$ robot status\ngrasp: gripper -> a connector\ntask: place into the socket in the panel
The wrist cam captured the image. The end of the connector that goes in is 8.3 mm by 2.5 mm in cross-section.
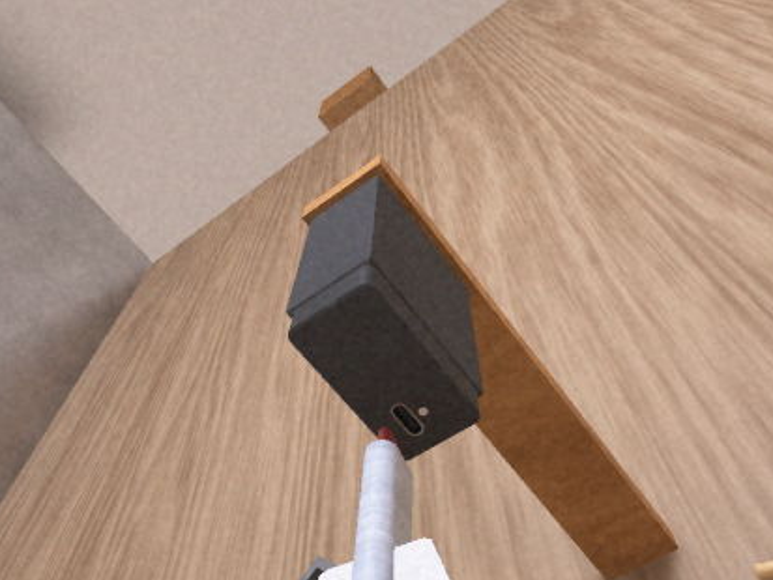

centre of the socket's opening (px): (407, 419)
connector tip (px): (390, 440)
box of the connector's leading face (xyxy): [379, 426, 401, 455]
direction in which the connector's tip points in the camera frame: [0.06, -0.43, 0.90]
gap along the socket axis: 0.0072 m
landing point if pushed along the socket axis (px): (391, 419)
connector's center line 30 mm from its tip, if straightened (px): (387, 551)
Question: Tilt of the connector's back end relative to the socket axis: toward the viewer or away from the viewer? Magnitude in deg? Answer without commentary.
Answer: away, 1 degree
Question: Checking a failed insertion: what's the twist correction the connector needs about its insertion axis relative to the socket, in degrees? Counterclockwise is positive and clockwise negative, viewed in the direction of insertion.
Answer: 12°
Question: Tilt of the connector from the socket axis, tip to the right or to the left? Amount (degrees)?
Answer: right, 1 degree
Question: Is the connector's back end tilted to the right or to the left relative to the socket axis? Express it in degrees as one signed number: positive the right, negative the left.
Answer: -1
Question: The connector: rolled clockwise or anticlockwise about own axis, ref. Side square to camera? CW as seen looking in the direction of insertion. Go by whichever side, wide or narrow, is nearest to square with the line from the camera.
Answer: anticlockwise
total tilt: 2 degrees
